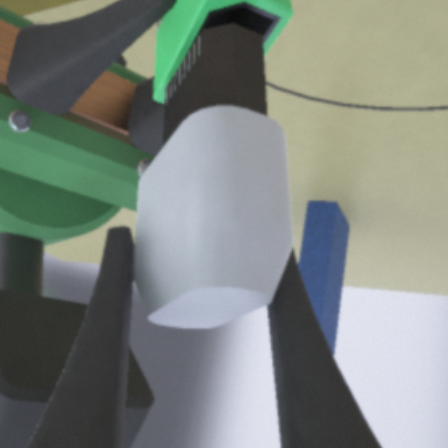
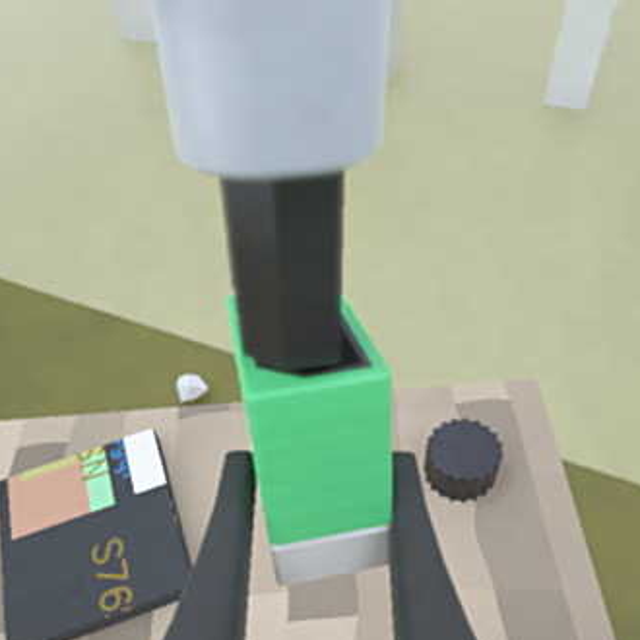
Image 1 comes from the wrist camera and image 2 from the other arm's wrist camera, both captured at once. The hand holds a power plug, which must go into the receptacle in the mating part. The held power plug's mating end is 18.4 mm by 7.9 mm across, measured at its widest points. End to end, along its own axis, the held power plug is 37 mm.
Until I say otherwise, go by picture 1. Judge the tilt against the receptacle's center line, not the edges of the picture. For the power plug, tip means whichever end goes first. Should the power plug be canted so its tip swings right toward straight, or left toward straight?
Left

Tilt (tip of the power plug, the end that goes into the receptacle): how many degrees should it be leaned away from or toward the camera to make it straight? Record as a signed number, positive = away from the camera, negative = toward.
8.1°

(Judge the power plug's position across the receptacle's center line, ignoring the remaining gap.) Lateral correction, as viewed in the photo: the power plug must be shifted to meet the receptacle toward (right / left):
Right

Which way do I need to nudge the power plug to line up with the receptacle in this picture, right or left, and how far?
Right, 1.7 mm
